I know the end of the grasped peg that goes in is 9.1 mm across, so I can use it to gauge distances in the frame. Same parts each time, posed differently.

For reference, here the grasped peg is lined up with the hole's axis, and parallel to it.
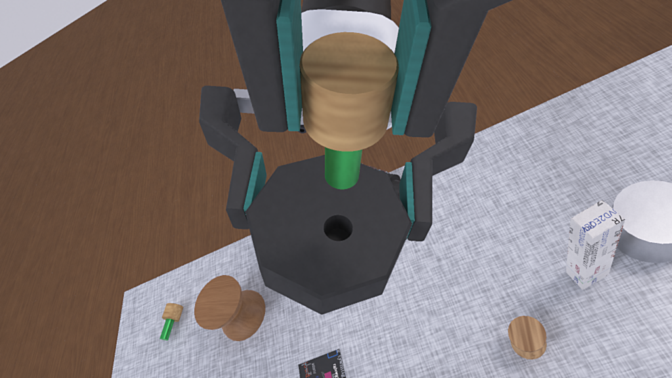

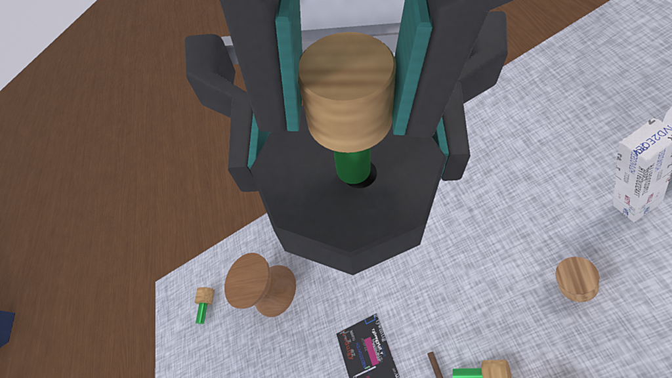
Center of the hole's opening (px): (359,173)
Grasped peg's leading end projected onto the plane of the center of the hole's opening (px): (354,177)

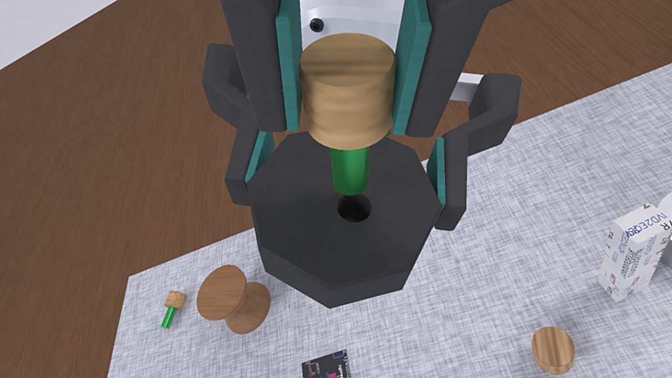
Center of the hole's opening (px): (354,207)
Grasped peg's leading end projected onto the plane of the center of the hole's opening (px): (349,198)

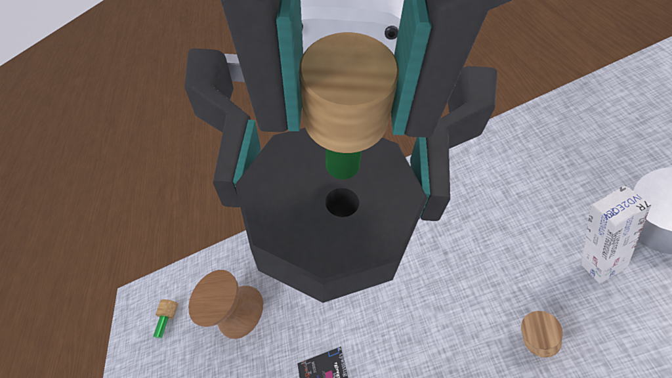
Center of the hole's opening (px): (342,202)
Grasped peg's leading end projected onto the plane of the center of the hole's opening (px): (341,185)

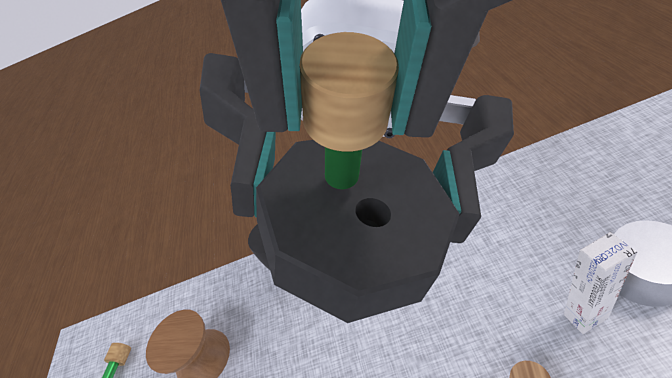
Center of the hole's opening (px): (373,212)
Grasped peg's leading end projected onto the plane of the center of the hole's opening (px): (339,187)

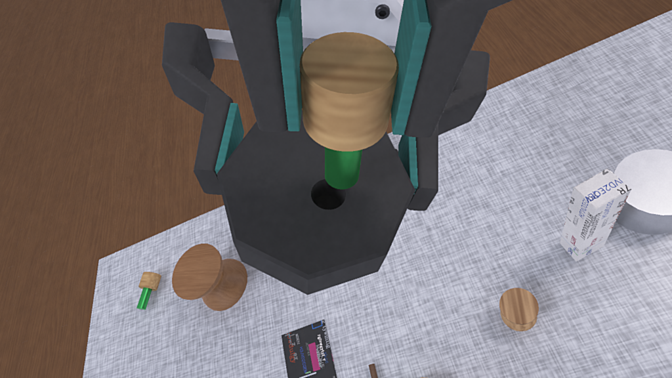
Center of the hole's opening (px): (328,194)
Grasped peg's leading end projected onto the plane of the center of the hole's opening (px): (339,186)

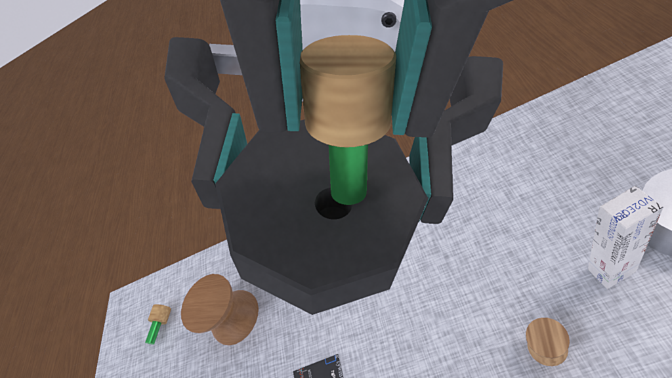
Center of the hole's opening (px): (333,203)
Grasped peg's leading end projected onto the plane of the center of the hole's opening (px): (348,195)

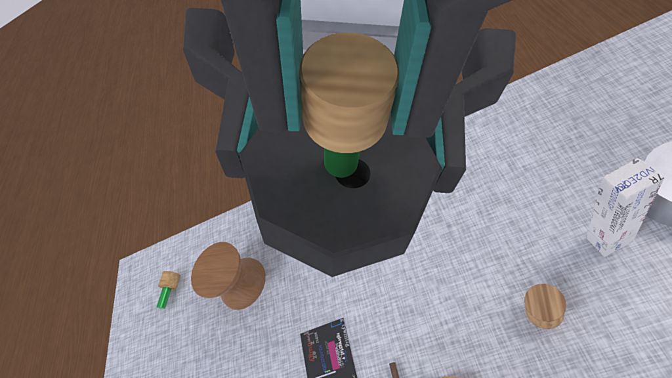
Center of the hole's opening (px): (352,172)
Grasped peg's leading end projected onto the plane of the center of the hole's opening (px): (340,163)
